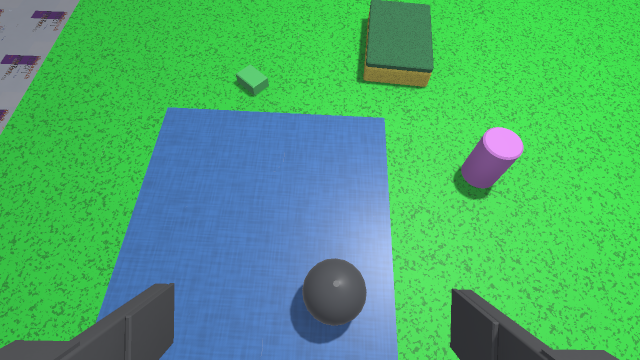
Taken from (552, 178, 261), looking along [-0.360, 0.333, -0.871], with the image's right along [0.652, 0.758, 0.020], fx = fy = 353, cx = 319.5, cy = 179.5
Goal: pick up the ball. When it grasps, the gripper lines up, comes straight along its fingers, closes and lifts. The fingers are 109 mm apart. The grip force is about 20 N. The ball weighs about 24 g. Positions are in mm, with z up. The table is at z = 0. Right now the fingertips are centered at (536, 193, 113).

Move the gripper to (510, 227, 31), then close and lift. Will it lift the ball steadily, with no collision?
Yes.

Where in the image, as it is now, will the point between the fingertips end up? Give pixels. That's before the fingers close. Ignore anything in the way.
(327, 267)

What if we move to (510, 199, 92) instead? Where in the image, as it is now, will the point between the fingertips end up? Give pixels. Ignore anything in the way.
(287, 270)

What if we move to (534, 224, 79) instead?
(358, 281)

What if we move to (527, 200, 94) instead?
(311, 295)

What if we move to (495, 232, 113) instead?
(320, 189)
